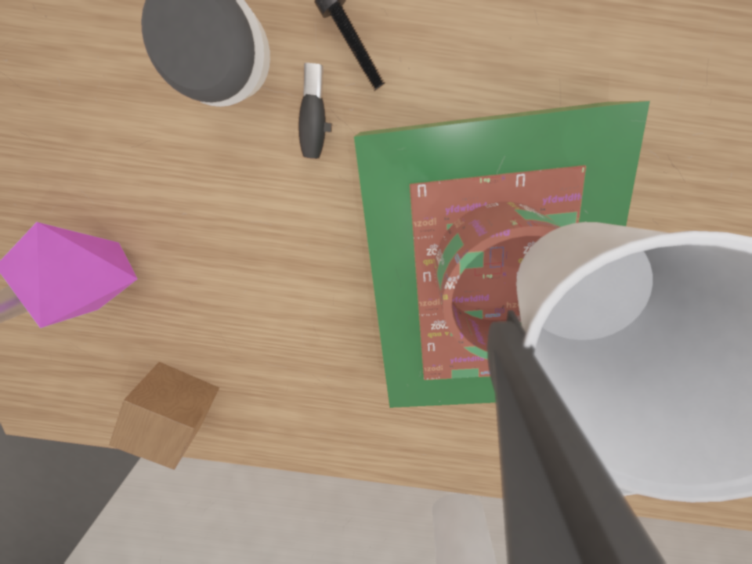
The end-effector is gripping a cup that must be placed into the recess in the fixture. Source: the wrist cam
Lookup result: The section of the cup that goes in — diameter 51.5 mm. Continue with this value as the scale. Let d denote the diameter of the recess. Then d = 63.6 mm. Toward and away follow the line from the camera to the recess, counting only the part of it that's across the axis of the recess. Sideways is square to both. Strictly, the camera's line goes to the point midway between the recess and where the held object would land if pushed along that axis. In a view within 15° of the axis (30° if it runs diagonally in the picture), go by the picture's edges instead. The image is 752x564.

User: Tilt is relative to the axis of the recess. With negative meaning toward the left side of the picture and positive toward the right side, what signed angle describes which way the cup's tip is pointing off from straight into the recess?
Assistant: +2°
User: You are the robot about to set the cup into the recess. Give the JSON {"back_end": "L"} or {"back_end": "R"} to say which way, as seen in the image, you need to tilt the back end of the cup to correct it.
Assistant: {"back_end": "R"}
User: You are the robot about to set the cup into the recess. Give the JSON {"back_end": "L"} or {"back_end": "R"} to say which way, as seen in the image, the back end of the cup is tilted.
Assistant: {"back_end": "L"}
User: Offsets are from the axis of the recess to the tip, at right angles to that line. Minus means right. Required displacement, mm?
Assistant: 24.2 mm
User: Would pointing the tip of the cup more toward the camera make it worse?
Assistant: No
